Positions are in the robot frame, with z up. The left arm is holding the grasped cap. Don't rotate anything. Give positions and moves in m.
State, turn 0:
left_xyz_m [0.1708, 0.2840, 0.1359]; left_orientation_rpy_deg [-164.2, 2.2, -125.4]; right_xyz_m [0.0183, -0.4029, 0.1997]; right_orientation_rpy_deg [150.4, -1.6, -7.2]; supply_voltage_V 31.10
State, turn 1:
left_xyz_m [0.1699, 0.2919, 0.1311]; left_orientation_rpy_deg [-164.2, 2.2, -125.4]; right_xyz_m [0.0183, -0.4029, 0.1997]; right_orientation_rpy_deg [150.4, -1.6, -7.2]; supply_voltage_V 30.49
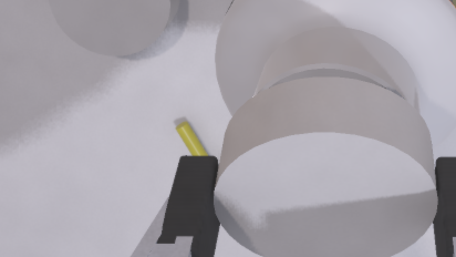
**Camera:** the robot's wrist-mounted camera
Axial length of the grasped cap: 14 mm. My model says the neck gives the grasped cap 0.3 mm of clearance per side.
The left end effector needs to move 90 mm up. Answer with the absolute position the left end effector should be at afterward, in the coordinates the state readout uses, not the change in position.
[0.1699, 0.2919, 0.2211]

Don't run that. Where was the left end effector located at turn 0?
[0.1708, 0.2840, 0.1359]

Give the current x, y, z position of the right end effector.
[0.0183, -0.4029, 0.1997]

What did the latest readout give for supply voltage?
30.49 V
